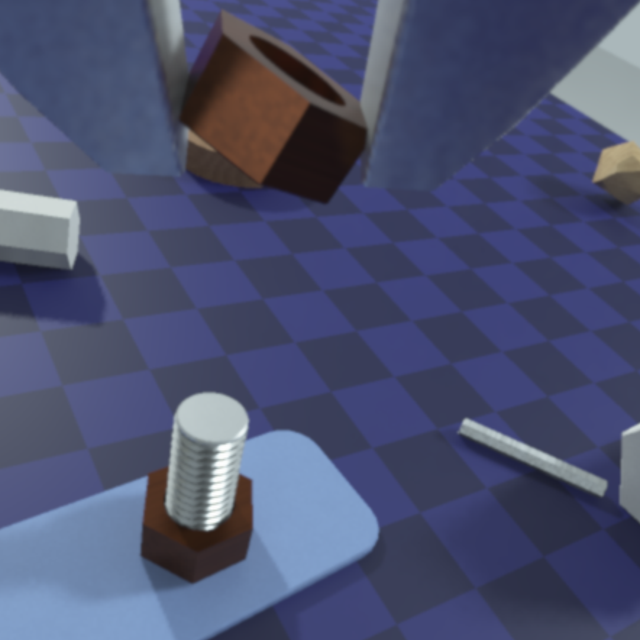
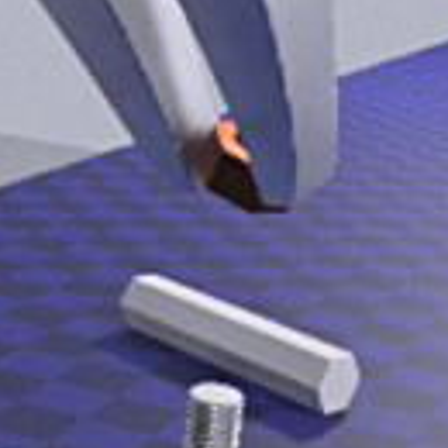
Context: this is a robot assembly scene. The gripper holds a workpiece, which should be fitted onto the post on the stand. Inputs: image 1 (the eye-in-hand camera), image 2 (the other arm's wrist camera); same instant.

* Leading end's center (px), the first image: (253, 148)
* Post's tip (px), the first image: (212, 416)
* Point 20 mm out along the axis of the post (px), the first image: (227, 318)
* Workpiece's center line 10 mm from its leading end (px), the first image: (297, 72)
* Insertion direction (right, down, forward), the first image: [-0.22, 0.74, 0.64]
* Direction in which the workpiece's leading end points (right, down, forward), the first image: [-0.55, 0.69, 0.46]
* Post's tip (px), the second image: (216, 393)
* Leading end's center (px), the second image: (239, 188)
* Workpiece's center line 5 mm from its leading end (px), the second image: (249, 168)
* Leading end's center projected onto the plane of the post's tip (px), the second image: (216, 393)
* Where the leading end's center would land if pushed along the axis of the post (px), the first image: (212, 416)
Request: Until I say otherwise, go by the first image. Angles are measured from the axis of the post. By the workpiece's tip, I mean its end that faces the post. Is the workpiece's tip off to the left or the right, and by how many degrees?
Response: The left, 21°
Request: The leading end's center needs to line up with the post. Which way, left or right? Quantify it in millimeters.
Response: 0.0 mm
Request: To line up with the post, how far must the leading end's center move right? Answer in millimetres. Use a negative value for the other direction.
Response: 0.0
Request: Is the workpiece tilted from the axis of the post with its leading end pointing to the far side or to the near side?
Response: Near side
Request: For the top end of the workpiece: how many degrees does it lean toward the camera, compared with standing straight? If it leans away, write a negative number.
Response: -6°
